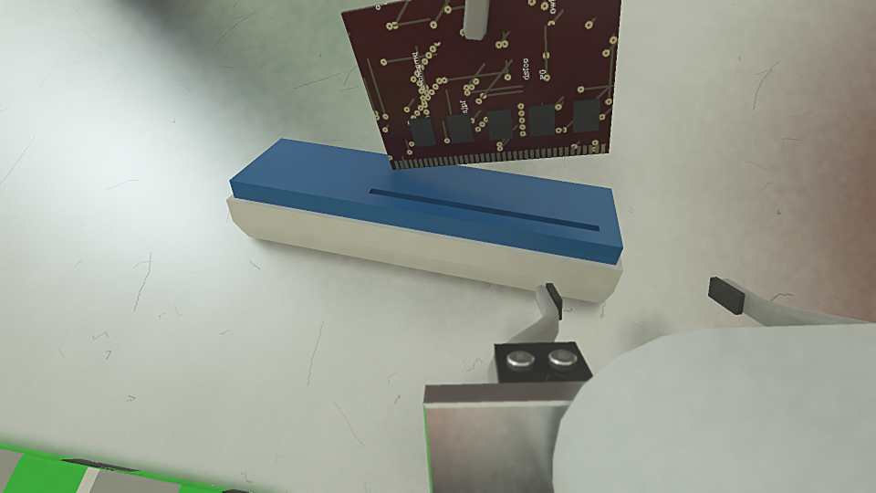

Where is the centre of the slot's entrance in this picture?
[480, 209]
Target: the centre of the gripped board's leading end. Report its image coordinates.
[493, 161]
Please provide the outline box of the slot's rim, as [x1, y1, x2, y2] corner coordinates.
[368, 188, 599, 231]
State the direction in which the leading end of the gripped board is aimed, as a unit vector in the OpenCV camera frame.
[0.20, 0.72, 0.67]
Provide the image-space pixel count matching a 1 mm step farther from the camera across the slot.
1.6
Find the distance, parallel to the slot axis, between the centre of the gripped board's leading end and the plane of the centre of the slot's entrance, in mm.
10 mm
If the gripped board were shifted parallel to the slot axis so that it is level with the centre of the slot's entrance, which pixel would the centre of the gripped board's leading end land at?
[490, 183]
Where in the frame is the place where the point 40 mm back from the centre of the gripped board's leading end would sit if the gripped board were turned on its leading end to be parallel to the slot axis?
[510, 46]
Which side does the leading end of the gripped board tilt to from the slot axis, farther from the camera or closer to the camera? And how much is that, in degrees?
Farther, 6.5°
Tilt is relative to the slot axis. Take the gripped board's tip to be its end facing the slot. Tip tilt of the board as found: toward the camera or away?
As found, the tip is tilted 6.5° away from the camera.
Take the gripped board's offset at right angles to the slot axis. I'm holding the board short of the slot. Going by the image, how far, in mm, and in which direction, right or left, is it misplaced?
2 mm, right
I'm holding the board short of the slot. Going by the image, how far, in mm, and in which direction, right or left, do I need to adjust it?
2 mm, left
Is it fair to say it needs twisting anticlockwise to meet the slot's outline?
No
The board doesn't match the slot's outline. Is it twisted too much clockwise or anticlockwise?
anticlockwise
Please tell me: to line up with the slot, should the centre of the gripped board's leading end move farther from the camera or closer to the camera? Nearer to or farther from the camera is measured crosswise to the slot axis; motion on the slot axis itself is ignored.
Closer
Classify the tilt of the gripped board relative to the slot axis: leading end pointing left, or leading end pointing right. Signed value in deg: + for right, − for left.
+13.6
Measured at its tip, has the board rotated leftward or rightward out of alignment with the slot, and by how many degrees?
Rightward, 13.6°
